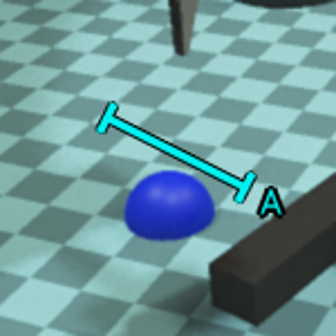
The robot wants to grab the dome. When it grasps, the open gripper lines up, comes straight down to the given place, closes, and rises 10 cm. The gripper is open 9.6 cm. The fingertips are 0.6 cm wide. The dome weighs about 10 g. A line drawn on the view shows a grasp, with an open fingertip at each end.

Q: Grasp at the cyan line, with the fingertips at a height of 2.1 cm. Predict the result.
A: The fingers miss it, and close on air.
